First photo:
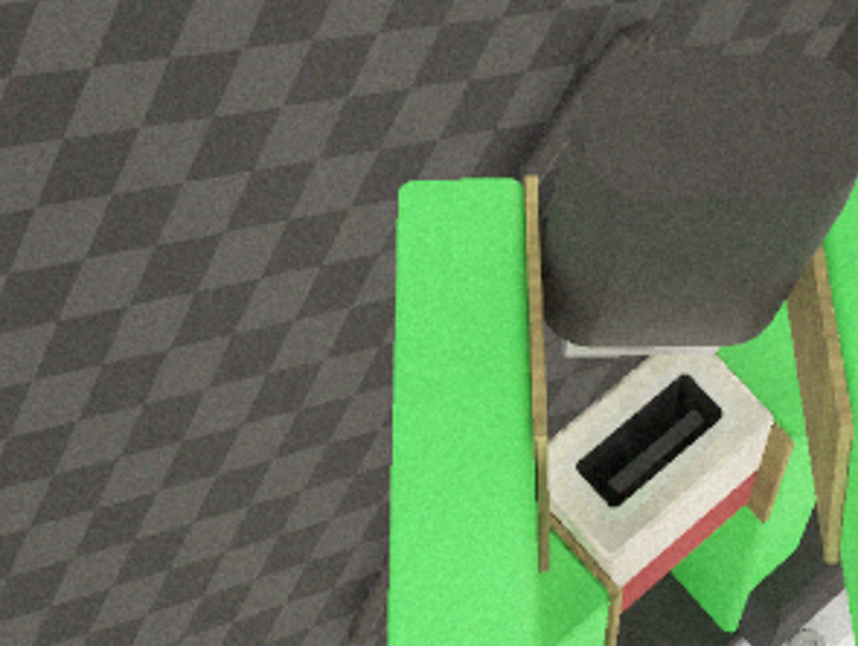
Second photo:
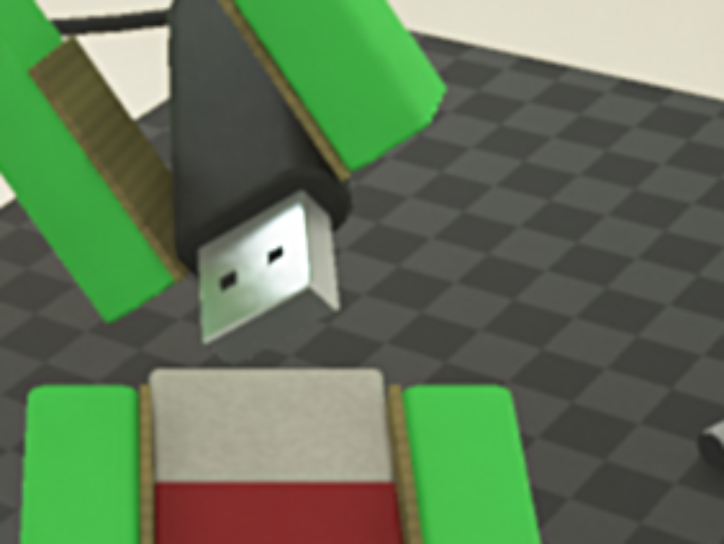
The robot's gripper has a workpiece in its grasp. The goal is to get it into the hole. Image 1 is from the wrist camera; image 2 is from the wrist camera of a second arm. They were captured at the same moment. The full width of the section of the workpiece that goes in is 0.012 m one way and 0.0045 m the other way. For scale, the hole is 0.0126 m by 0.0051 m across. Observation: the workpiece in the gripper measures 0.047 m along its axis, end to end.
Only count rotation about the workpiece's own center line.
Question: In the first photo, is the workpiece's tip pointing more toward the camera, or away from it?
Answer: Away
